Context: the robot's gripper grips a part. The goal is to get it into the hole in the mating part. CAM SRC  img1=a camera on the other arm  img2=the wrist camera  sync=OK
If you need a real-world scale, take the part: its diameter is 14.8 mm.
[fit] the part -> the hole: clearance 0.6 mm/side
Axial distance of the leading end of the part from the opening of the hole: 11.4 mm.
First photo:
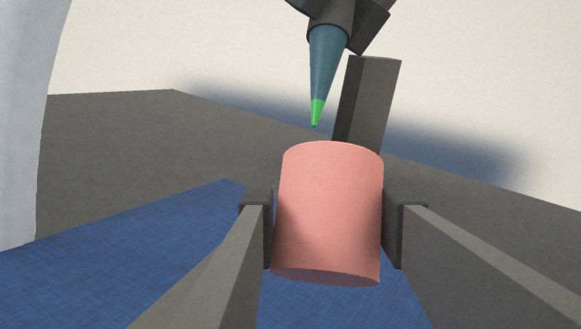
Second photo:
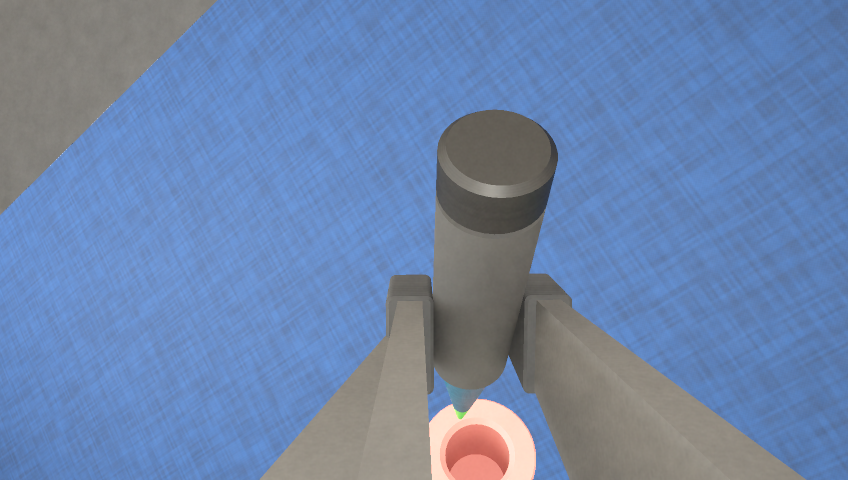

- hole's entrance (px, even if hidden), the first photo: [332, 161]
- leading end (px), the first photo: [313, 126]
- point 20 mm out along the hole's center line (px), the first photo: [337, 100]
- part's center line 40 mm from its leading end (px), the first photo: [330, 23]
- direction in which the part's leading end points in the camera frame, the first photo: [-0.16, 0.90, -0.40]
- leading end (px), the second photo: [460, 416]
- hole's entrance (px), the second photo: [477, 453]
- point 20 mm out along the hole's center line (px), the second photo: [478, 425]
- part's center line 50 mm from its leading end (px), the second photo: [474, 311]
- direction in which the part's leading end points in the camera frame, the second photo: [0.00, 0.59, 0.81]
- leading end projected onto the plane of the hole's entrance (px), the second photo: [460, 432]
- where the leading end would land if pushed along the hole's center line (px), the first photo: [310, 161]
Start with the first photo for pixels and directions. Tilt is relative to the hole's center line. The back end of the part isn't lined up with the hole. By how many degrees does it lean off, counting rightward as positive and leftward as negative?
+3°
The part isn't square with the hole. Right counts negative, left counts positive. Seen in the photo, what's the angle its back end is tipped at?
-3°
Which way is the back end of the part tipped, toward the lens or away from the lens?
Away from the lens
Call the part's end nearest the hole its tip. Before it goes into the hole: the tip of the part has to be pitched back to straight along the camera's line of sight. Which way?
Away from the lens
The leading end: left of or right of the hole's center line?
left
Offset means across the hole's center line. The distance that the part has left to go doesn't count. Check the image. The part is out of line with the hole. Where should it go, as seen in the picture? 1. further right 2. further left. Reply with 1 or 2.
1
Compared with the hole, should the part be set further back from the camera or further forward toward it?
Further forward
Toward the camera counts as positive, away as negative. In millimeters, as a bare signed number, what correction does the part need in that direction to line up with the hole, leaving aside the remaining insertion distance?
1
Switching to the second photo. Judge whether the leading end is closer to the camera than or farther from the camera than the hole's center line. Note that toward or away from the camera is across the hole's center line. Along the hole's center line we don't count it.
farther
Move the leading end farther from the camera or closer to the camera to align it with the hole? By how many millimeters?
closer, 5 mm
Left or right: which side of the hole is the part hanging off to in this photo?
left
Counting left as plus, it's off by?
4 mm
